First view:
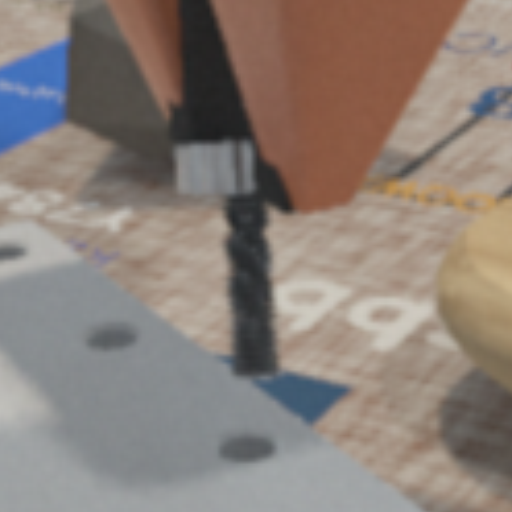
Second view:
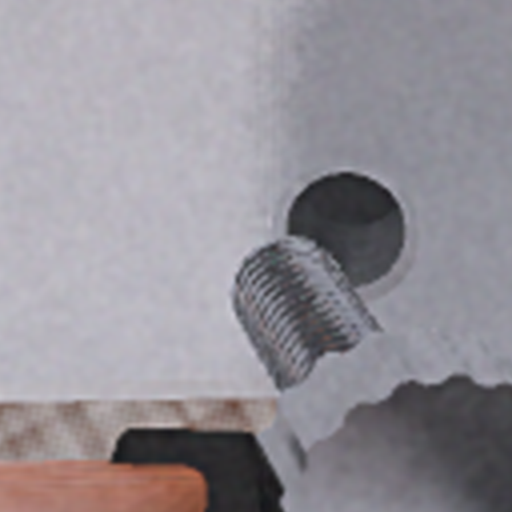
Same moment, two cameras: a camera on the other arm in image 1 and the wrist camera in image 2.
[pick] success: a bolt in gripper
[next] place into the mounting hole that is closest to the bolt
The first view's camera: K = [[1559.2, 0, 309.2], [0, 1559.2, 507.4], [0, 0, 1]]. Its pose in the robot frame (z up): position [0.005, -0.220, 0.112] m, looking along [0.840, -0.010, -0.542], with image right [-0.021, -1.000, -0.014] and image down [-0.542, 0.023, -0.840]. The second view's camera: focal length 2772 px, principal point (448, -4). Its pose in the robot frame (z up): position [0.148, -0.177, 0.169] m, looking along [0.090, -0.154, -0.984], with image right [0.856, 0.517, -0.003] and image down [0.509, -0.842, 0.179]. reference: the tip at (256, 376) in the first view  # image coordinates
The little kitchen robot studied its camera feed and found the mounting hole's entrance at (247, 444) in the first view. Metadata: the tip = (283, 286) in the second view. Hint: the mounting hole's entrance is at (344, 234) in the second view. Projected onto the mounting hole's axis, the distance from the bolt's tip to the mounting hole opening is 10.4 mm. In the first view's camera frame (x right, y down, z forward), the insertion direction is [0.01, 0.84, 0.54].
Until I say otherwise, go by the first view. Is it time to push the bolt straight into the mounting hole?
No. Tilt the bolt's rear end 20 deg nearer to the camera, pivoting on its tip. Move the bolt 1 mm to the left and 2 mm further from the camera. Then guide it straight in.
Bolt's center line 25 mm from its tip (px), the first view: (241, 150)
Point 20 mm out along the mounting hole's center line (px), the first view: (241, 289)
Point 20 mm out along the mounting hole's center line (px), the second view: (329, 342)
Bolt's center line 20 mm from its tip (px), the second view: (394, 462)
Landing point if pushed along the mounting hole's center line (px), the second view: (294, 234)
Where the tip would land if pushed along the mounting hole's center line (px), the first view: (259, 454)

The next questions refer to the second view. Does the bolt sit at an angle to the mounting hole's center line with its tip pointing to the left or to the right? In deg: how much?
Left, 19 deg
